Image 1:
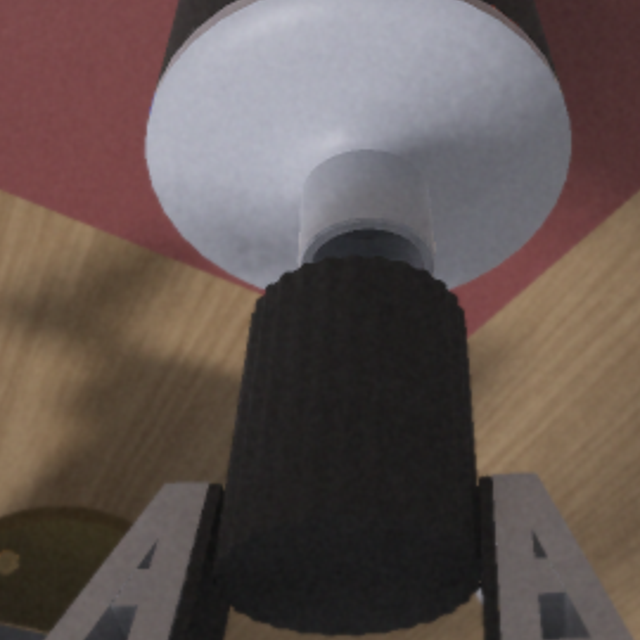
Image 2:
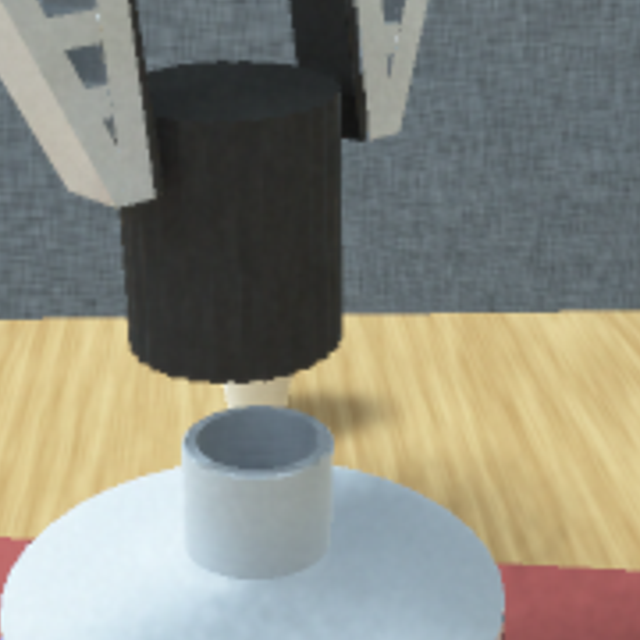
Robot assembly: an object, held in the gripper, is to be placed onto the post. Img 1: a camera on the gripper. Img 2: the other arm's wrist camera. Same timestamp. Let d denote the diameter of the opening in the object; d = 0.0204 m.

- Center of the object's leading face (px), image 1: x=359, y=328
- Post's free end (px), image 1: x=367, y=269
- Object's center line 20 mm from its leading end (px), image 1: x=354, y=476
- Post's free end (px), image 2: x=258, y=438
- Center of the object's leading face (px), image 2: x=236, y=335
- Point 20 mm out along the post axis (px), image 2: x=259, y=289
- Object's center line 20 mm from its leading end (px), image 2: x=230, y=181
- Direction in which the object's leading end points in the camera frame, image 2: [0.00, 0.94, 0.35]
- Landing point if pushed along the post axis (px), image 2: x=236, y=429
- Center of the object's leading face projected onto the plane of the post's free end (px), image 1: x=358, y=252
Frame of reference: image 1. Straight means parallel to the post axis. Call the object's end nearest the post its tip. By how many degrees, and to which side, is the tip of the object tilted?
3° to the right
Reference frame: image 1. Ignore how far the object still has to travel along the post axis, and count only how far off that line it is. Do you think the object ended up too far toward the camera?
Yes
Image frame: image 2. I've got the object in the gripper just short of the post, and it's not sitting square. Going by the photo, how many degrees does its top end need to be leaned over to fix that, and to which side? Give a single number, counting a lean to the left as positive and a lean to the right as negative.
-2°
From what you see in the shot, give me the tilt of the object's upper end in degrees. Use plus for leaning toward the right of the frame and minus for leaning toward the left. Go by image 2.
-2°
